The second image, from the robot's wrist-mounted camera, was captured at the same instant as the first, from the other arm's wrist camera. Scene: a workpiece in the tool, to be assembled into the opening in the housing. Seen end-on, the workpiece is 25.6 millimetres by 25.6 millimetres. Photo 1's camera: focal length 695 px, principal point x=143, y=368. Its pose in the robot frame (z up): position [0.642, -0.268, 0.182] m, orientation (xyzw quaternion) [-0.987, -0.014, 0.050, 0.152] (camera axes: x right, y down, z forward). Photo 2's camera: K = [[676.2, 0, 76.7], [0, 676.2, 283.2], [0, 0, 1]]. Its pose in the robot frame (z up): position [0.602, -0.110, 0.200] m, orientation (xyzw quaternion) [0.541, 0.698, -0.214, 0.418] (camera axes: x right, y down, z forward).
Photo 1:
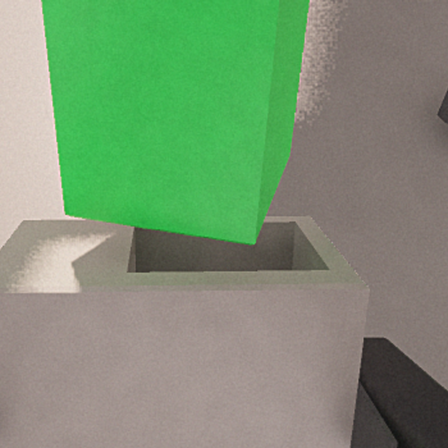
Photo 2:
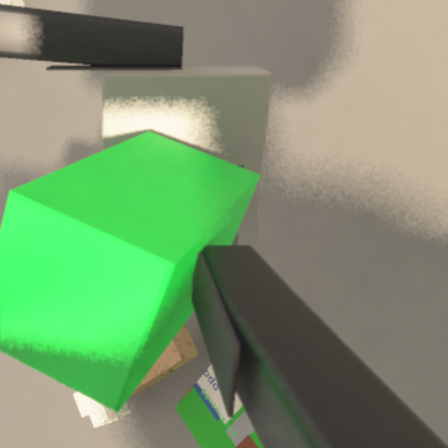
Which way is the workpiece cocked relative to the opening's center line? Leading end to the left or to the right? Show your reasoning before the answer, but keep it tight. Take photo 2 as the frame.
Leading end at x=184, y=206
50 mm back along its center line: x=93, y=281
If it were straight, that would be at x=188, y=288
The difference has a component of 95.5 px to the left
At about 6.5 px/mm, that's 95.5 / 6.5 = 14.7 mm
Its rear end leans asin(14.7 / 50) = 17° that way, so its leading end points to the right
Answer: Right
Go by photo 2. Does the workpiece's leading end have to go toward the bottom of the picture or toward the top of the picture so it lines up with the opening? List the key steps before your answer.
Leading end at x=184, y=206, opening at x=182, y=220
Gap along the axis ≈ 8.4 mm
Pushed straight in, it lands at x=183, y=197
Its miss has a component of 22.7 px toward the top of the picture
Scale that way ≈ 4.19 px/mm
Offset = 22.7 / 4.19 = 5.4 mm
Answer: Down
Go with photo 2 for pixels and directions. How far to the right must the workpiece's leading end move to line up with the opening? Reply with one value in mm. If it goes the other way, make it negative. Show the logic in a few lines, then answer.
Leading end at x=184, y=206, opening at x=182, y=220
Gap along the axis ≈ 8.4 mm
Pushed straight in, it lands at x=183, y=197
Its miss has a component of 0.1 px to the right
Scale that way ≈ 4.34 px/mm
Offset = 0.1 / 4.34 = 0.0 mm
Answer: 0.0
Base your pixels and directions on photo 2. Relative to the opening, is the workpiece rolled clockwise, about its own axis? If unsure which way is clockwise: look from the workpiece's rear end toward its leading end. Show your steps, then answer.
Across its leading end, its midline runs from x=134, y=185 to x=235, y=228
Matched to the opening, that would run from x=131, y=201 to x=239, y=212
So it's rolled about 17° clockwise
Answer: Yes
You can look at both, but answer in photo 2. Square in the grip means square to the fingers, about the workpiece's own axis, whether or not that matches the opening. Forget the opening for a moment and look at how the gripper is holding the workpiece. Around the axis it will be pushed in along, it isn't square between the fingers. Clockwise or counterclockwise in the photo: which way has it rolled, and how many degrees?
clockwise, 17 degrees
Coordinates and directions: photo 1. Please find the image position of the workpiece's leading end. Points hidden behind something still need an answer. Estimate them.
x=183, y=186
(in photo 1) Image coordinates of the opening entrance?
x=220, y=244
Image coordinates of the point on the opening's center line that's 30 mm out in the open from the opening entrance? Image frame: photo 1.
x=226, y=15
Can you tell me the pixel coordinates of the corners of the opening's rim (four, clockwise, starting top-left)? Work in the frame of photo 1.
x=134, y=223, x=295, y=221, x=330, y=270, x=126, y=272
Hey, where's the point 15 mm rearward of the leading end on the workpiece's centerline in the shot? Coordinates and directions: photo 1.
x=185, y=79
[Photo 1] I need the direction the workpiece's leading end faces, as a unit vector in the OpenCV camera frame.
[0.02, 0.74, 0.68]
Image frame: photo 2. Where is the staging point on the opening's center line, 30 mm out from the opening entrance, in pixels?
x=183, y=261
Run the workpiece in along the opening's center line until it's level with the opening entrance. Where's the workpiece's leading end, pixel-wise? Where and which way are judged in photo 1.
x=183, y=244
